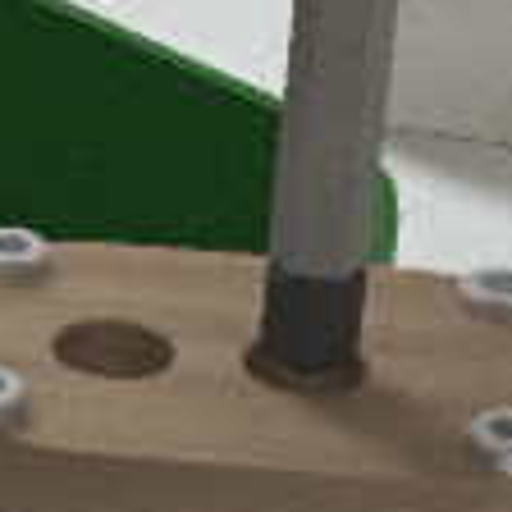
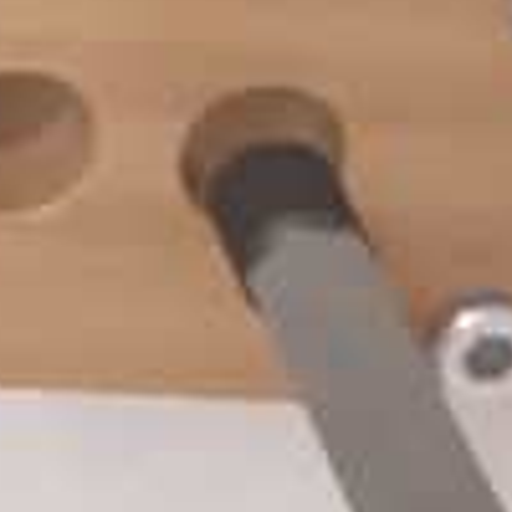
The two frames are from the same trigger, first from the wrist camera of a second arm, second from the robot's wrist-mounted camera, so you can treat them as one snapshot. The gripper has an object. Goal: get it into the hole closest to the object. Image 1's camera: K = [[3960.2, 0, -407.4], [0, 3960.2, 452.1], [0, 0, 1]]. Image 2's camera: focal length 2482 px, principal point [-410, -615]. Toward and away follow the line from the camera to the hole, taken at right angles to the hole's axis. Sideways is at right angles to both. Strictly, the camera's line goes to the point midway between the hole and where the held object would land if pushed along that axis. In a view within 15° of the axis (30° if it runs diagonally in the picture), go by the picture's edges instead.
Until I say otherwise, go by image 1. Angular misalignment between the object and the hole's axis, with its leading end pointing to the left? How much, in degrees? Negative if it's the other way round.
0
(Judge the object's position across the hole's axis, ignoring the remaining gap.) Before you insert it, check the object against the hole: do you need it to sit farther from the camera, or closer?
Farther
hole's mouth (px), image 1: [306, 363]
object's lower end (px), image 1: [307, 357]
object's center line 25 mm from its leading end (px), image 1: [339, 58]
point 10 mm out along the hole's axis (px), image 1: [318, 247]
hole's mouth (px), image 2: [264, 161]
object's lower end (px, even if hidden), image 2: [267, 185]
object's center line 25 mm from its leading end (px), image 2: [420, 502]
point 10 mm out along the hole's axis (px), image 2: [318, 272]
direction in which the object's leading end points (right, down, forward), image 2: [-0.04, -0.30, 0.95]
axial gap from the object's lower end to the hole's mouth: 0.001 m
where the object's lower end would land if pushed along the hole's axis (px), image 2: [261, 174]
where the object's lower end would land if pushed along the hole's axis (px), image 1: [306, 368]
